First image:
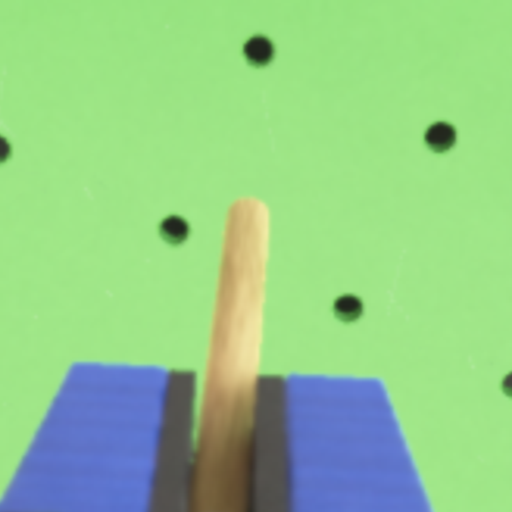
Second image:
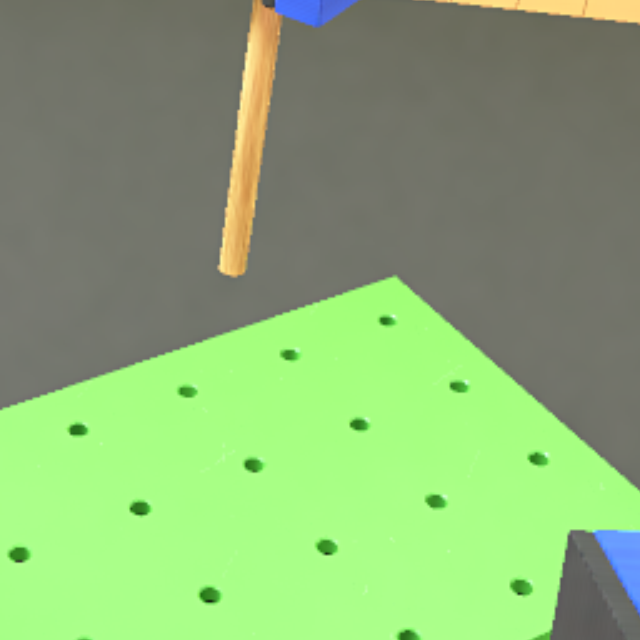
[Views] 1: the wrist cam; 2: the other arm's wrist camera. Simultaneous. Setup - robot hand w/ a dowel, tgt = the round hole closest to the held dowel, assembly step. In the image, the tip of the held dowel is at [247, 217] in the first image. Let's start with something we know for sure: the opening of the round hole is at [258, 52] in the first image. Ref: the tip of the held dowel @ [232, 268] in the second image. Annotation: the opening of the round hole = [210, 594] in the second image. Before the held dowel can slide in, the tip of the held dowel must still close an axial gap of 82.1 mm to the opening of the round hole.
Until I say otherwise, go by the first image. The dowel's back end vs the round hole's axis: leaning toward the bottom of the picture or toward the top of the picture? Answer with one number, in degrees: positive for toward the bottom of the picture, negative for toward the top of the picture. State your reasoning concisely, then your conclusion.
Tip at [247, 217]
50 mm back along its center line: [221, 464]
If it were straight, that would be at [234, 423]
The difference has a component of 41.9 px toward the bottom of the picture
At about 11.88 px/mm, that's 41.9 / 11.88 = 3.5 mm
Its back end leans asin(3.5 / 50) = 4° that way, so its tip points toward the top of the picture
So: 4
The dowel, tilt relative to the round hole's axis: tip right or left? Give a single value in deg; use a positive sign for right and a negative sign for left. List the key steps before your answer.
Tip at [247, 217]
50 mm back along its center line: [221, 464]
If it were straight, that would be at [234, 423]
The difference has a component of 11.8 px left
At about 13.18 px/mm, that's 11.8 / 13.18 = 0.9 mm
Its back end leans asin(0.9 / 50) = 1° that way, so its tip points right
So: 1
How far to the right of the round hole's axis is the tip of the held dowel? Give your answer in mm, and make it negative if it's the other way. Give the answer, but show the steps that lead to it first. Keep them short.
Tip at [247, 217], round hole at [258, 52]
Gap along the axis ≈ 82.1 mm
Pushed straight in, it lands at [258, 44]
Its miss has a component of 0.4 px right
Scale that way ≈ 6.81 px/mm
Offset = 0.4 / 6.81 = 0.1 mm
So: 0.1
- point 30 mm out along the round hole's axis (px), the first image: [254, 103]
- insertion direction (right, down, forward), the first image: [0.07, -0.47, 0.88]
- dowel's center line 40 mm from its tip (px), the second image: [264, 30]
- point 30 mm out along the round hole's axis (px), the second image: [218, 491]
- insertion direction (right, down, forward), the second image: [-0.03, 0.66, 0.75]
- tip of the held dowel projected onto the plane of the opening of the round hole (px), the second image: [207, 597]
